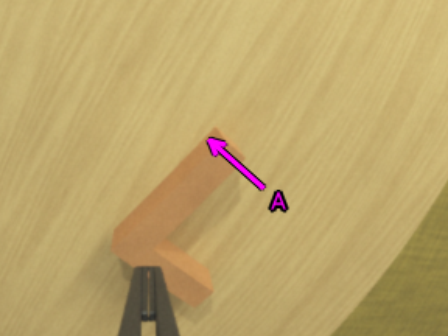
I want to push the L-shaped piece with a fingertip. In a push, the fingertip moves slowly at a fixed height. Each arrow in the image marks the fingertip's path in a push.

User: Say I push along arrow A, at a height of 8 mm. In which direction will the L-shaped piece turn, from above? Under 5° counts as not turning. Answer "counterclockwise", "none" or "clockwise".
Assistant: counterclockwise
